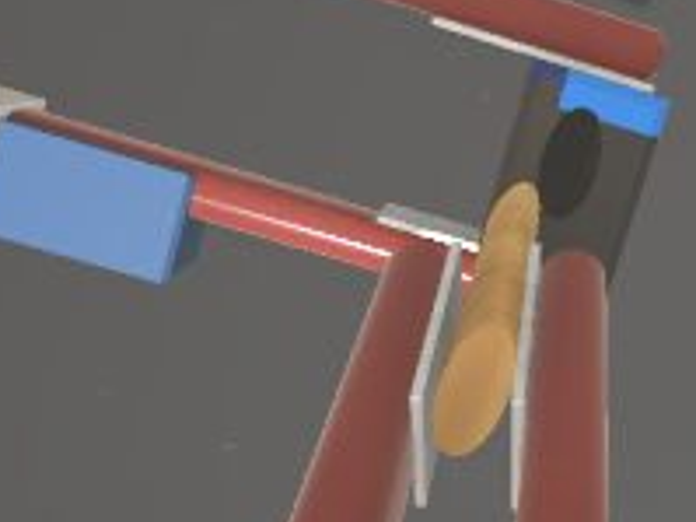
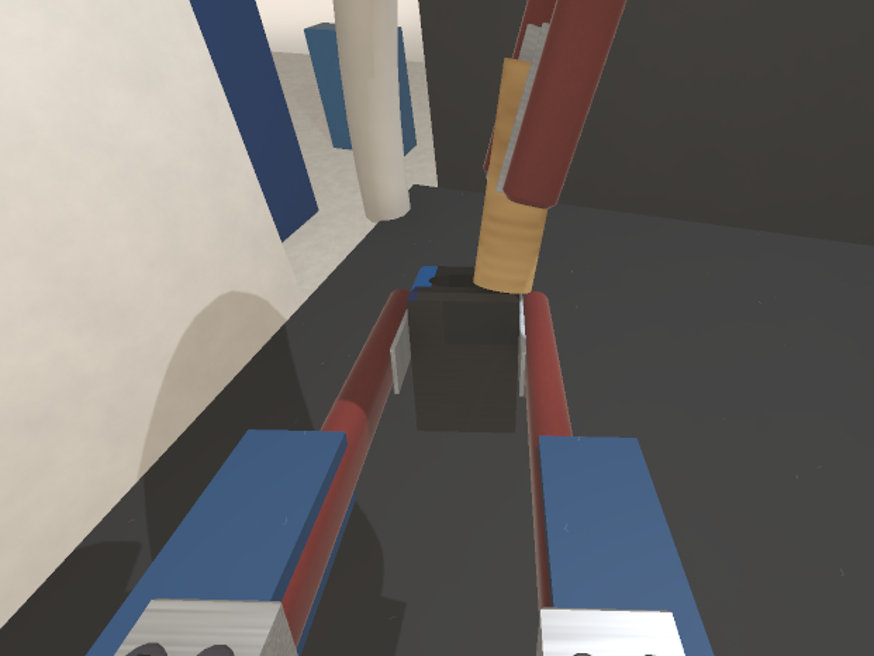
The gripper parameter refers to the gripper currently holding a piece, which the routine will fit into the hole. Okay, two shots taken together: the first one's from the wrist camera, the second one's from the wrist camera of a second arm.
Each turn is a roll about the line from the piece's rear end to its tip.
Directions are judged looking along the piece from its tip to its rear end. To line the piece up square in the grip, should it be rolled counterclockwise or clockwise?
clockwise

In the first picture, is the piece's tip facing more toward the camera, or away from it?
away

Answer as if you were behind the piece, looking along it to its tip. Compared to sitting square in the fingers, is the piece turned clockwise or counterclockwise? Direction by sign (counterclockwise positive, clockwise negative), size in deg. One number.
-19

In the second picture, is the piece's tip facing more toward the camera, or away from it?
away

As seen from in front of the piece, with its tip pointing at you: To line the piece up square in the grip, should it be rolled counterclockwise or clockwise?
clockwise

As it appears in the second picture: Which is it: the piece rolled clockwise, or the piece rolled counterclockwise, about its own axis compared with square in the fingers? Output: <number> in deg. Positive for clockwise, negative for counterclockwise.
19
